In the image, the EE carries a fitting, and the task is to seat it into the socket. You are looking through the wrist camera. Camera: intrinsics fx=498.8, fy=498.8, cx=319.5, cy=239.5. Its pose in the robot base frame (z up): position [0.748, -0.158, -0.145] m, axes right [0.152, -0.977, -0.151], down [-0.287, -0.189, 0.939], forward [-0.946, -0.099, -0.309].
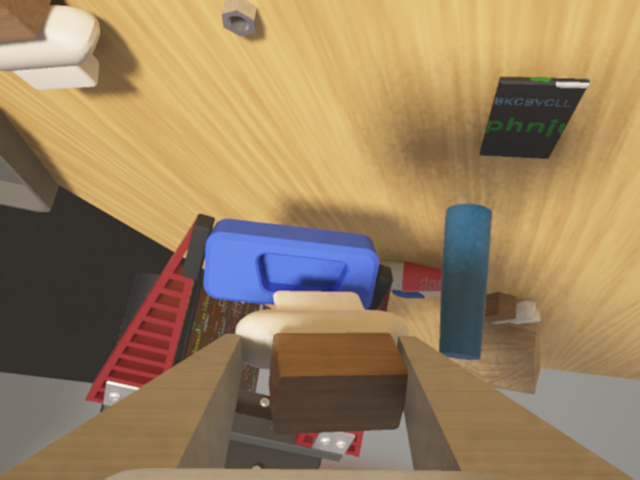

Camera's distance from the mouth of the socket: 17.9 cm
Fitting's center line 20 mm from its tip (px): (324, 341)
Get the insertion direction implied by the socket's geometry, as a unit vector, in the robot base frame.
[-0.77, 0.00, -0.64]
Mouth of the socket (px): (301, 277)
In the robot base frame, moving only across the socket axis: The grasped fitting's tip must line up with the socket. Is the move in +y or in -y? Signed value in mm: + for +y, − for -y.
5.2
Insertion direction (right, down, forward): [-0.02, -0.38, 0.93]
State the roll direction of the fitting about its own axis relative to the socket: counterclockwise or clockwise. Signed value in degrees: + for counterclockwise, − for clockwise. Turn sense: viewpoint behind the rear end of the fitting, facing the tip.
1
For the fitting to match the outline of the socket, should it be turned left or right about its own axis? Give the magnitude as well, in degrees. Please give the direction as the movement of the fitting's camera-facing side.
1 deg right
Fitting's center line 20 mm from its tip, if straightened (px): (315, 338)
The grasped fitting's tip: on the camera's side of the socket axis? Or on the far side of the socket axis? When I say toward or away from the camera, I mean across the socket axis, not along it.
Far side
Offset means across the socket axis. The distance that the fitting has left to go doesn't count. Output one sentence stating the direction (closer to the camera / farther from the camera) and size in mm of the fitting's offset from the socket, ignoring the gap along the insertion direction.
The fitting is 3.5 mm farther from the camera.
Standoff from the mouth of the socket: 13.5 mm
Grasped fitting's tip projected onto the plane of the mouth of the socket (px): (314, 286)
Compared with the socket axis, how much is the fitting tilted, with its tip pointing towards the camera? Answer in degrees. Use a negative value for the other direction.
4
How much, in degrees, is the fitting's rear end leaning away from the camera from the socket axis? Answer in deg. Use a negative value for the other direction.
4
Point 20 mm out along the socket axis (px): (300, 305)
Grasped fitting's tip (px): (314, 305)
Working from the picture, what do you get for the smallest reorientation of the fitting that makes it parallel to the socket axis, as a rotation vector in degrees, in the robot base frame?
[-6, 2, 7]
